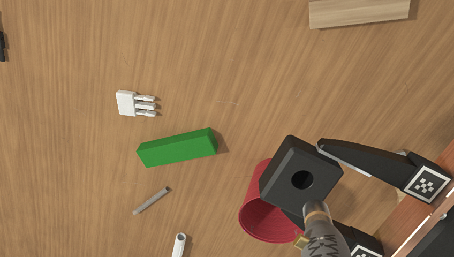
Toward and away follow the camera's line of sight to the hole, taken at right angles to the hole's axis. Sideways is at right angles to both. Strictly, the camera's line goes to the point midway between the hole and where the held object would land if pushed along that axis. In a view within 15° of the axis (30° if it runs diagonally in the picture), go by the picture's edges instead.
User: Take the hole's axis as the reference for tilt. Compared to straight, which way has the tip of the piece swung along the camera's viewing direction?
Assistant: Away from the camera
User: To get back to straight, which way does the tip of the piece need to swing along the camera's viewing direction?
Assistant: Toward the camera
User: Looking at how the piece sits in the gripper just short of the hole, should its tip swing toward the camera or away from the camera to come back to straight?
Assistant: Its tip should swing 5° toward the camera.
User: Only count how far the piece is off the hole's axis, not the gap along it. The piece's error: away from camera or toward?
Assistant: Toward the camera.
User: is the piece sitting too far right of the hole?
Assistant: yes
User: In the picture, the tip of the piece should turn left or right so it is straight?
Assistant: left
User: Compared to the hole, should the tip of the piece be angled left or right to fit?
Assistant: Left.
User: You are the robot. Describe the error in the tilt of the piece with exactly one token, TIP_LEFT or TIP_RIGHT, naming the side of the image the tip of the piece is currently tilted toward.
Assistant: TIP_RIGHT
